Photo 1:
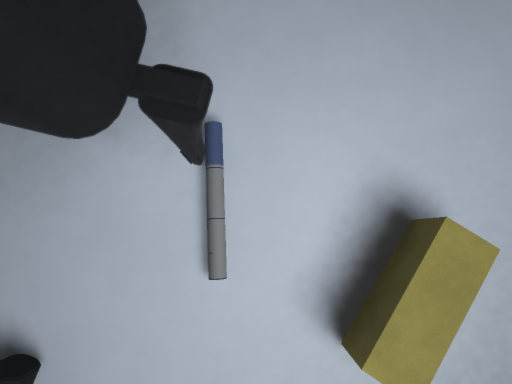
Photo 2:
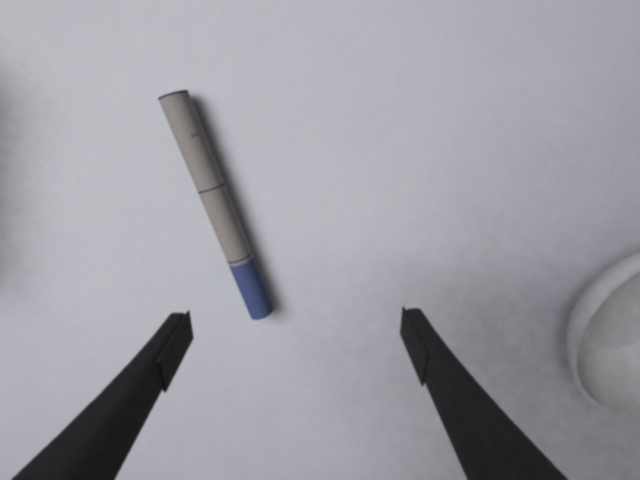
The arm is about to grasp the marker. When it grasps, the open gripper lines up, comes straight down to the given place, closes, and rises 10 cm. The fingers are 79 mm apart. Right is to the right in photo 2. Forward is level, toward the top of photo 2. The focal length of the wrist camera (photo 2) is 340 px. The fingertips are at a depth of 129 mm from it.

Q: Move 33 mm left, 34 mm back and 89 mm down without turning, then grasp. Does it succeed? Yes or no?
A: Yes
